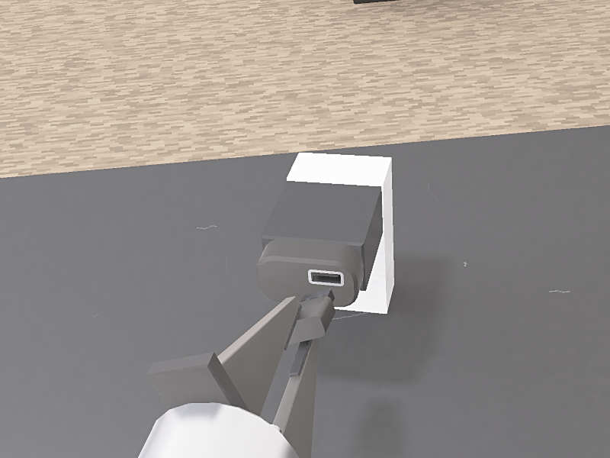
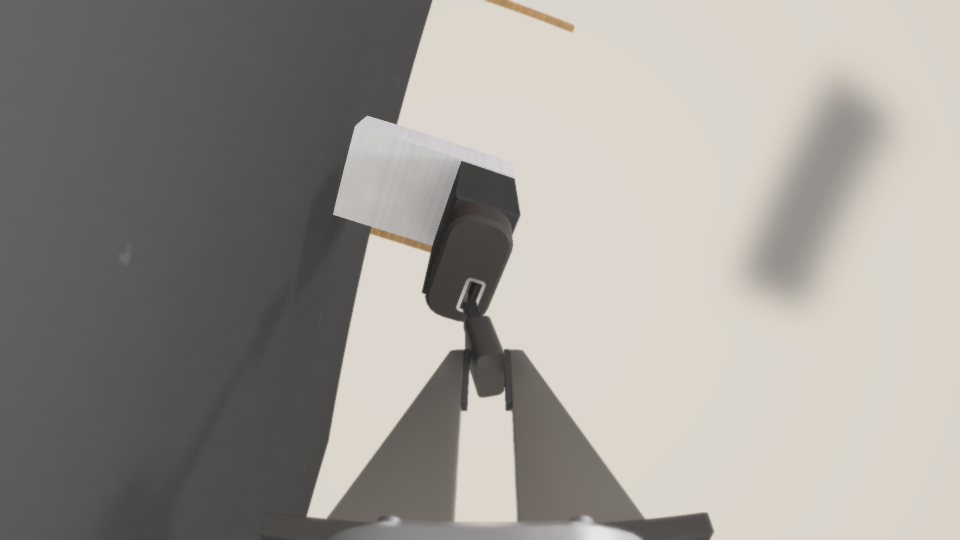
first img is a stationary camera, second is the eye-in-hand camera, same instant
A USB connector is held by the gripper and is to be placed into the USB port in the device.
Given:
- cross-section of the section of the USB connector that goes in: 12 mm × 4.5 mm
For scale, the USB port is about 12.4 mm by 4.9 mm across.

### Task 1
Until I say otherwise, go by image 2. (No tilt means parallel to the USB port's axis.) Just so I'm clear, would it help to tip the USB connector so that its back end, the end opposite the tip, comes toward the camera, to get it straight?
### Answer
Yes

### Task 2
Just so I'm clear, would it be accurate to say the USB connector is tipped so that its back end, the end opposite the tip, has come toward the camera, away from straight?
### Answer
No

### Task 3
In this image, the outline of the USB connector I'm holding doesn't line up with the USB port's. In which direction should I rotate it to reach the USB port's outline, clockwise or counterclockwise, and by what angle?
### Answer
Clockwise, 20°.

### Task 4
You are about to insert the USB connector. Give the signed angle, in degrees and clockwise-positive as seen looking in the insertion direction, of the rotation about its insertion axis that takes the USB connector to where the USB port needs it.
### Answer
+20°

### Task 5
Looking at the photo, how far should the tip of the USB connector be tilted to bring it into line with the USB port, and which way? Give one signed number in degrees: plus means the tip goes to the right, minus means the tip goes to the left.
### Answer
14°

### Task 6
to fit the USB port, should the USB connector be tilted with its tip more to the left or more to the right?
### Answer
right

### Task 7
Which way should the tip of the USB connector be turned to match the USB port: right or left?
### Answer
Right
